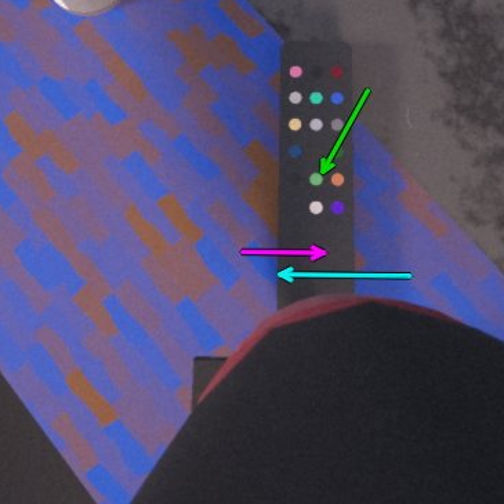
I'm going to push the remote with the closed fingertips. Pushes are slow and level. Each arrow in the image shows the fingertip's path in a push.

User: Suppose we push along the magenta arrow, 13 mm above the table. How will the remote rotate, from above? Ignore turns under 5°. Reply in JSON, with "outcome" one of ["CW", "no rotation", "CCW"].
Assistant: {"outcome": "CCW"}
